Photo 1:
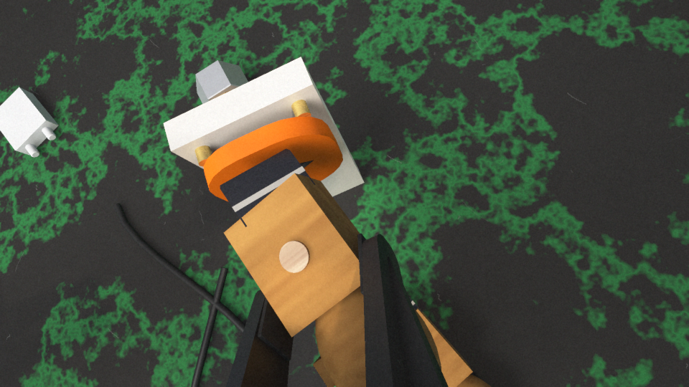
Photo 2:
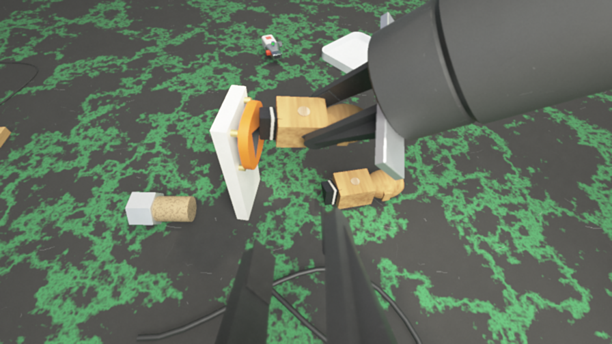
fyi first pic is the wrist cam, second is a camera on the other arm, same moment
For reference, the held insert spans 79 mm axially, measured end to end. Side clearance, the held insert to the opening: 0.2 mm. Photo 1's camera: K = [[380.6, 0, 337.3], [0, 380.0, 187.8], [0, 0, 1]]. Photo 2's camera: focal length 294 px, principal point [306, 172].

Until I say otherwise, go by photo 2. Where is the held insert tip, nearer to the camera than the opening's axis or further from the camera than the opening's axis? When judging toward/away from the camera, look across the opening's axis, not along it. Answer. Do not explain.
nearer
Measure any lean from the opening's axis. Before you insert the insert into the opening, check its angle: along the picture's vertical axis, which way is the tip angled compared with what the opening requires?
Down
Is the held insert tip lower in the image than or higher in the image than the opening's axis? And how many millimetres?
higher, 12.8 mm
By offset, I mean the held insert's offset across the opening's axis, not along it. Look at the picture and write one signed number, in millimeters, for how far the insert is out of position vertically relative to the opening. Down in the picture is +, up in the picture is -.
-12.8 mm
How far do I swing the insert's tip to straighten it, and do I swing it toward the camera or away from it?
14°, away from the camera
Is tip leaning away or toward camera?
toward
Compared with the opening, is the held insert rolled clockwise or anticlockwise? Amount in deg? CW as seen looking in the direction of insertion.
anticlockwise, 8°
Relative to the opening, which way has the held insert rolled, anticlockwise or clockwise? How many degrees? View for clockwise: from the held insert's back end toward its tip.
anticlockwise, 8°
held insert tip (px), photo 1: [255, 175]
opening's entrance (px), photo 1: [274, 178]
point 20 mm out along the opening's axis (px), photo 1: [291, 227]
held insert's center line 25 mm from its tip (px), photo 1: [299, 238]
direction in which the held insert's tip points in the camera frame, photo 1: [-0.59, -0.78, 0.22]
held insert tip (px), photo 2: [259, 121]
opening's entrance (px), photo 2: [256, 139]
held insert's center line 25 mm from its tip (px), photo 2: [294, 122]
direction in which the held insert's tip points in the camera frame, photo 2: [-0.98, 0.01, -0.17]
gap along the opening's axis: 4.4 mm
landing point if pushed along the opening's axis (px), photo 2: [253, 121]
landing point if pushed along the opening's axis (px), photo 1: [251, 163]
